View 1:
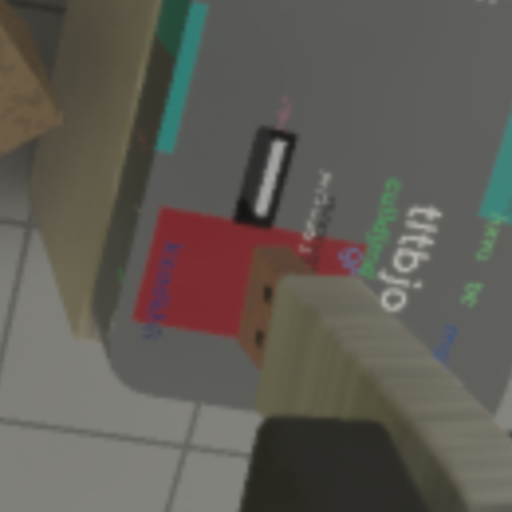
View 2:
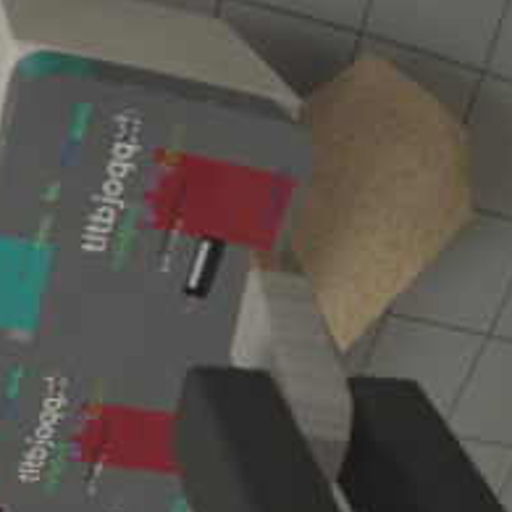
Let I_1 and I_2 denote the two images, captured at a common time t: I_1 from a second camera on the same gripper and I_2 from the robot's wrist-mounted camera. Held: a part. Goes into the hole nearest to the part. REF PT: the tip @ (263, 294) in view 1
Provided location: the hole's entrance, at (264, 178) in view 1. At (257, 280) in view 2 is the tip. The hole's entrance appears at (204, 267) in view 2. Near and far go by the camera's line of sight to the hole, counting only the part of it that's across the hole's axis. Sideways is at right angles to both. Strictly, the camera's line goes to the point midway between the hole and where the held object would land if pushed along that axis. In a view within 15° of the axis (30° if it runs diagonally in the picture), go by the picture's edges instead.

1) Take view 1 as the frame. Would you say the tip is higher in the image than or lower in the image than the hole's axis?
lower
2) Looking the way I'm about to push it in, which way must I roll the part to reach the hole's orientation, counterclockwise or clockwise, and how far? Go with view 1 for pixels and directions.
Clockwise, 6°.
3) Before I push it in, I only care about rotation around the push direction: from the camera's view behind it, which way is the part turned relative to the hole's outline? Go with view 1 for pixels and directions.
Counterclockwise
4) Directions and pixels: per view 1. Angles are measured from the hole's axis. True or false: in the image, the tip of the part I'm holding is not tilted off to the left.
False
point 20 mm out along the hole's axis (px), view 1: (309, 238)
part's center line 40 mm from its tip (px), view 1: (420, 480)
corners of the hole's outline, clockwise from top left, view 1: (257, 125), (298, 133), (271, 230), (231, 223)
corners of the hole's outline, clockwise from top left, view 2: (201, 234), (227, 240), (207, 298), (181, 294)
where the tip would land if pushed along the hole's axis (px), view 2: (231, 232)
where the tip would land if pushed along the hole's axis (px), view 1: (226, 235)
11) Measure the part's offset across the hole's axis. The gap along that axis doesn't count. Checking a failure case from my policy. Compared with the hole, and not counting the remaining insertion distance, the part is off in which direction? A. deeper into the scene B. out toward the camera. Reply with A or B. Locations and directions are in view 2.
B
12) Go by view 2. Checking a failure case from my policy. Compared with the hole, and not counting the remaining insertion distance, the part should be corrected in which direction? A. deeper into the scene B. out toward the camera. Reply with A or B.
A
